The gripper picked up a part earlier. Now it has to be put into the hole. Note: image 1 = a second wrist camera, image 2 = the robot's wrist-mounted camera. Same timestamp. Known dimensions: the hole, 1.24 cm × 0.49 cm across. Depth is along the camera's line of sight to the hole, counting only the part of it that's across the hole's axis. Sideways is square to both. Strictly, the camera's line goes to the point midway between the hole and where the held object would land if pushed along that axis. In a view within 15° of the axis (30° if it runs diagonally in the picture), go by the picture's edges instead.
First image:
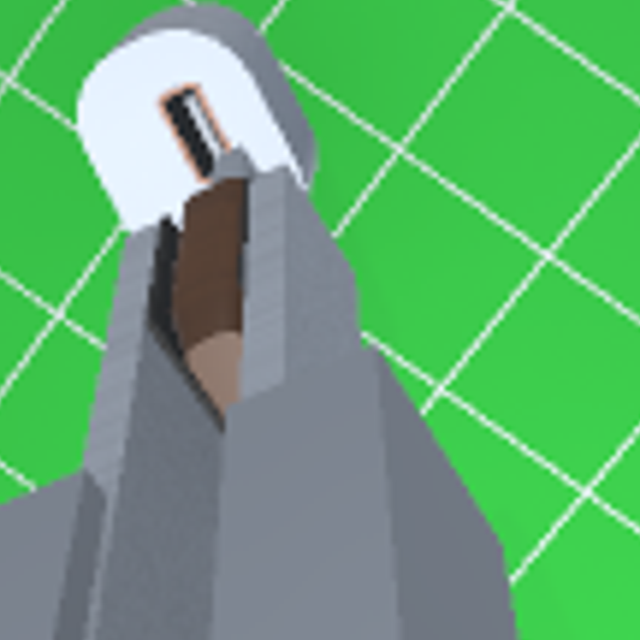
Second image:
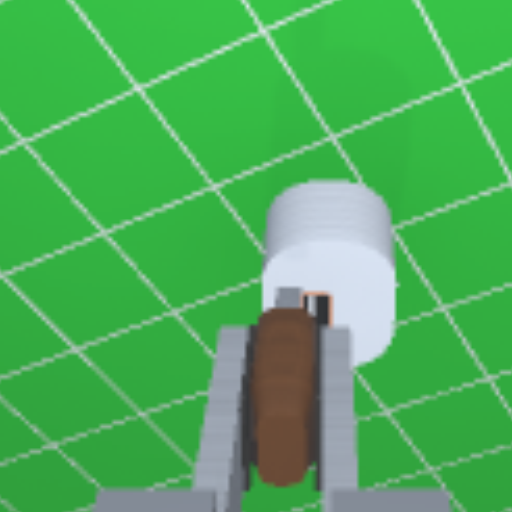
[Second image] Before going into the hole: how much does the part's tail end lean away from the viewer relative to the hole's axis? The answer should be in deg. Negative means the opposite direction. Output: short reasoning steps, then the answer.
If it were straight, the part would be seen about 47° from end-on
It's seen about 33° from end-on
Its tail end leans 47 - 33 = 14° toward the viewer, so its tip points away from the viewer
Answer: -14
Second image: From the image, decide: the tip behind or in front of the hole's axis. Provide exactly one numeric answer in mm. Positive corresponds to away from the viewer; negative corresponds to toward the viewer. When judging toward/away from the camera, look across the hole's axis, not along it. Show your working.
The second image: tip at (289, 313), hole at (315, 317)
The first image: tip at (249, 185), hole at (198, 133)
Let g be the gap along the axis, d the offset away from the second image's camera, and s the offset to the right in the second image
s ≈ -5.1 mm
In the second image it looks -0.7 mm out along the axis: 0.74 g + 0.68 d + 0.01 s = -0.7
In the first image it looks 2.4 mm out along the axis: 0.36 g - 0.53 d + 0.77 s = 2.4
Solving: g = 6.2 mm, d = -7.7 mm
Answer: -7.7
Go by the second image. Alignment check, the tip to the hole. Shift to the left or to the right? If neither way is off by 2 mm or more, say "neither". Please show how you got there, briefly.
Tip at (289, 313), hole at (315, 317)
Gap along the axis ≈ 6.3 mm
Pushed straight in, it lands at (290, 289)
Its miss has a component of 26.3 px to the left
Scale that way ≈ 5.12 px/mm
Offset = 26.3 / 5.12 = 5.1 mm
Answer: right
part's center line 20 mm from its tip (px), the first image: (244, 280)
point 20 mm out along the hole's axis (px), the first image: (167, 185)
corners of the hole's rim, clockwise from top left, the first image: (161, 101), (192, 86), (234, 165), (203, 180)
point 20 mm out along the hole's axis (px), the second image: (314, 400)
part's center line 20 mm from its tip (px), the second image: (285, 379)
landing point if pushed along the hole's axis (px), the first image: (256, 169)
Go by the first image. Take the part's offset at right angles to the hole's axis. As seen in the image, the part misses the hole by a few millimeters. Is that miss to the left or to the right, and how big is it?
To the right, 9.3 mm
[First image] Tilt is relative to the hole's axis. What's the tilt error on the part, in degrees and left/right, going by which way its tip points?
12° left
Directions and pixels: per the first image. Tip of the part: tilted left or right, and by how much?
Left by 12°
